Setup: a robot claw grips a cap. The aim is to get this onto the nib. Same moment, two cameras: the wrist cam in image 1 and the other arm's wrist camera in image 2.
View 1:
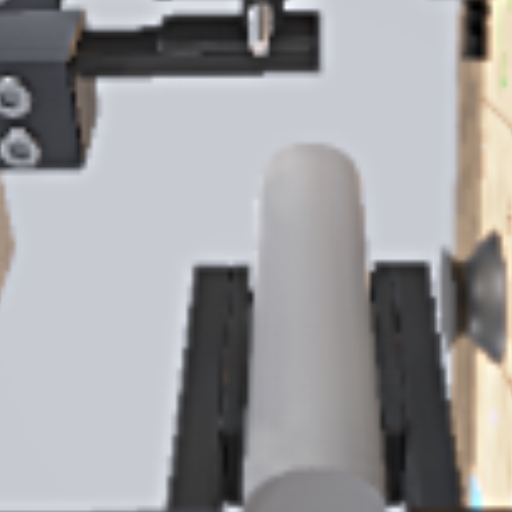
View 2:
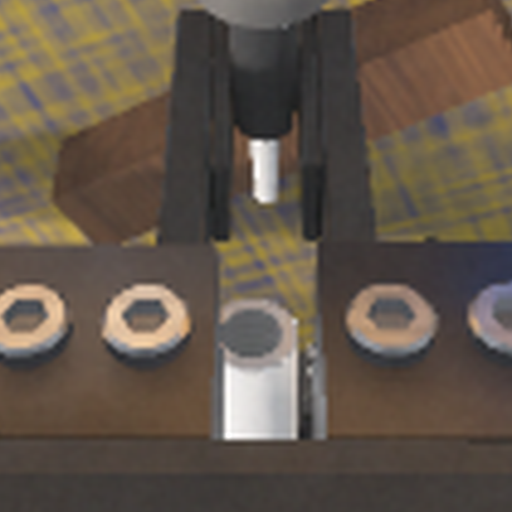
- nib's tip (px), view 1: (259, 47)
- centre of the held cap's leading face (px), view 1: (310, 186)
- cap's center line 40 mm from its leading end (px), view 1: (313, 448)
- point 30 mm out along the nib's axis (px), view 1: (252, 172)
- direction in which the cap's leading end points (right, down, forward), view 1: [0.01, -0.61, 0.79]
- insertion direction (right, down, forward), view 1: [0.01, -0.61, 0.79]
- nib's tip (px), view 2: (266, 195)
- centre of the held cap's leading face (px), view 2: (251, 333)
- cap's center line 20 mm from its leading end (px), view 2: (254, 429)
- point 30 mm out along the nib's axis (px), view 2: (268, 376)
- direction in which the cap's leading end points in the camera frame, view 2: [-0.03, -0.80, -0.60]
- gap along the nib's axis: 29.9 mm
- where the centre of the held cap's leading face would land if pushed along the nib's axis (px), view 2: (246, 154)
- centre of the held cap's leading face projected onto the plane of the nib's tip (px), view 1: (308, 61)

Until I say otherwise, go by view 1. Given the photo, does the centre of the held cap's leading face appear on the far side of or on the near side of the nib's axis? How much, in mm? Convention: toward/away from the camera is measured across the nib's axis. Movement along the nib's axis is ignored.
far side, 1.7 mm

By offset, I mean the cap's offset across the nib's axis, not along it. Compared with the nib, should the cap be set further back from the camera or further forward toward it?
Further forward
